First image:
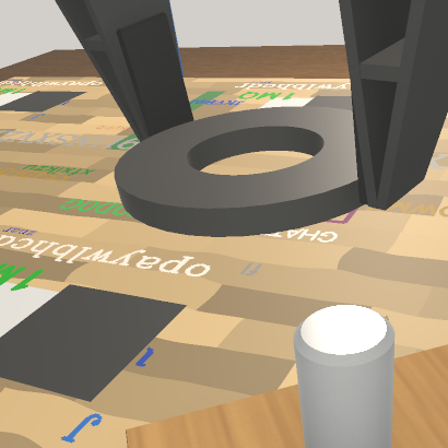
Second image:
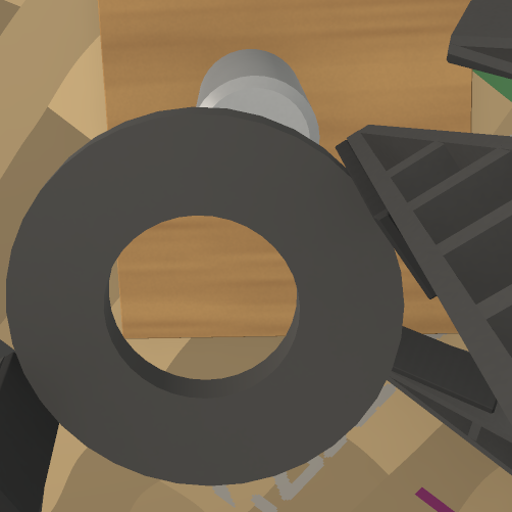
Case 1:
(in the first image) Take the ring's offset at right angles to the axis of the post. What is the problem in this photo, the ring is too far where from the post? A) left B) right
A
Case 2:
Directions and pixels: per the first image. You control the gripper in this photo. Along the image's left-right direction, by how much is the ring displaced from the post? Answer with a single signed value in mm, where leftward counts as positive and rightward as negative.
+16.2 mm
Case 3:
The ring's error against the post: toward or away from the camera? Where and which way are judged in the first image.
Away
